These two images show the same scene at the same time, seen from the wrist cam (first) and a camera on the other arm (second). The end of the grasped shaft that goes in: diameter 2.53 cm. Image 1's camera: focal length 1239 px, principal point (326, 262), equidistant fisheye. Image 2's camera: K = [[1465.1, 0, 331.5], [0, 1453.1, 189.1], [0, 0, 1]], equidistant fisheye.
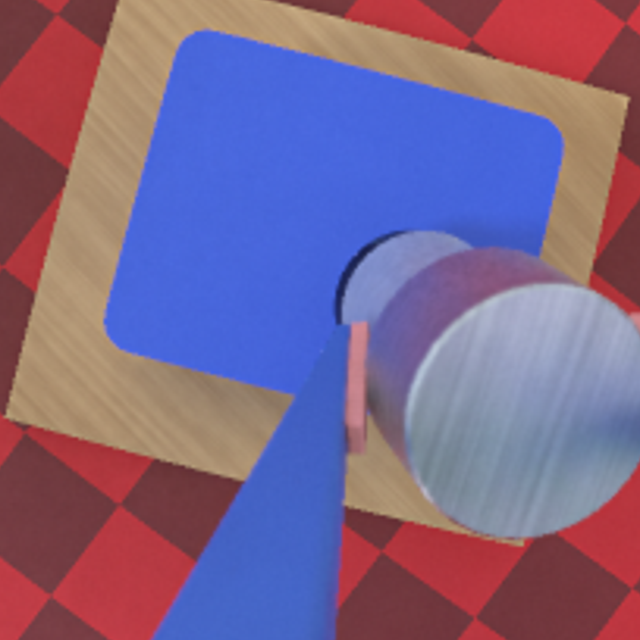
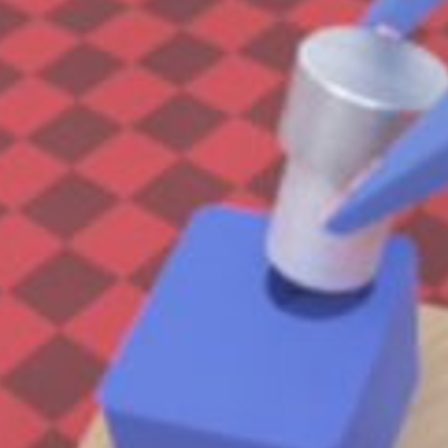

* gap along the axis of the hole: 5.9 mm
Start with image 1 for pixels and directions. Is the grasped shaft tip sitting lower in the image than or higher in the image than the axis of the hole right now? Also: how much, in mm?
0.1 mm lower
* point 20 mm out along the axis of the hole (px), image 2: (313, 216)
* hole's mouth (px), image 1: (412, 307)
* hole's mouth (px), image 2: (320, 280)
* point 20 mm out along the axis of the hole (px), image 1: (429, 302)
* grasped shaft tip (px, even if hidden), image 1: (417, 306)
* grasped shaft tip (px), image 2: (318, 261)
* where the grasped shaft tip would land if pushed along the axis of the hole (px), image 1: (412, 307)
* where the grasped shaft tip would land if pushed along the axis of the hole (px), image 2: (320, 280)
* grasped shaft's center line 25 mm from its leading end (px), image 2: (346, 171)
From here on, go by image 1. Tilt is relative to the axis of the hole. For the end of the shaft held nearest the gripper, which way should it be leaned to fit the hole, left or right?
left
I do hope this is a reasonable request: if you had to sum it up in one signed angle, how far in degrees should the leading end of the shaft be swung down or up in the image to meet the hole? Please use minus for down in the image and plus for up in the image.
-17.1°
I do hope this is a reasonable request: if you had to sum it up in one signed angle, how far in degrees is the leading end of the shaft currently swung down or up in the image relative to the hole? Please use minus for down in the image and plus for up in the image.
+17.1°
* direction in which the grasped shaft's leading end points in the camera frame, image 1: [-0.21, -0.23, 0.95]
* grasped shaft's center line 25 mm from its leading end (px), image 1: (467, 352)
